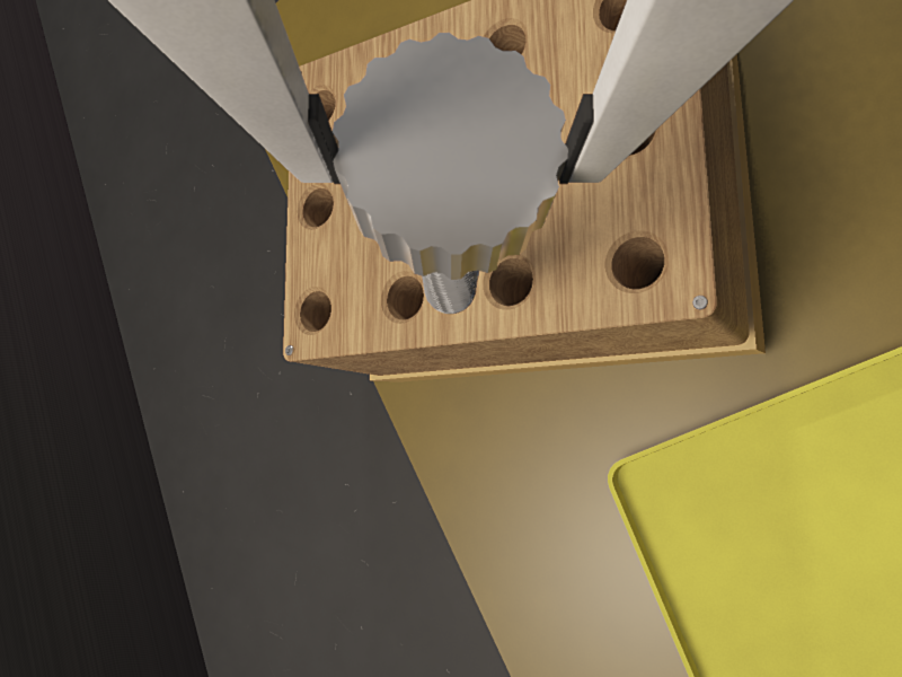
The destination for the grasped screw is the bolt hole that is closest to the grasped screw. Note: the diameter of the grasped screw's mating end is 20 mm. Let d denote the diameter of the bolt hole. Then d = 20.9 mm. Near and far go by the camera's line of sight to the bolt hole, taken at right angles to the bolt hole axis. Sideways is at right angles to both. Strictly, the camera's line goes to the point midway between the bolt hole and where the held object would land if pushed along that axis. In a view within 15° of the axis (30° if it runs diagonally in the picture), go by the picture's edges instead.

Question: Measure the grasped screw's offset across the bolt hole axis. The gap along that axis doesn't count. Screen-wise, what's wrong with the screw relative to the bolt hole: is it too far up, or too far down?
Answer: It's too far down on the screen.

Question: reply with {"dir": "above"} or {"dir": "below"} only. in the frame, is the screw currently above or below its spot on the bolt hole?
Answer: {"dir": "below"}

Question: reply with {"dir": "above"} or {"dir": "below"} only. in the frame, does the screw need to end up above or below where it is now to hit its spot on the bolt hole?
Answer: {"dir": "above"}

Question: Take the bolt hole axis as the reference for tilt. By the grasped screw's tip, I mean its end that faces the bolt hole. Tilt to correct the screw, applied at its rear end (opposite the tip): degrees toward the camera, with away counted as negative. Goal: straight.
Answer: -28°

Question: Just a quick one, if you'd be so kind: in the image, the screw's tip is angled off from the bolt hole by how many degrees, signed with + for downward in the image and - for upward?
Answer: +14°

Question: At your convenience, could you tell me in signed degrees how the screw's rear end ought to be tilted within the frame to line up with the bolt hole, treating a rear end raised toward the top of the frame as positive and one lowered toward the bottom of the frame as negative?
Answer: -14°

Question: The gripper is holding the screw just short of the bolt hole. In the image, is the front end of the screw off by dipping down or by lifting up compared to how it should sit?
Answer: down
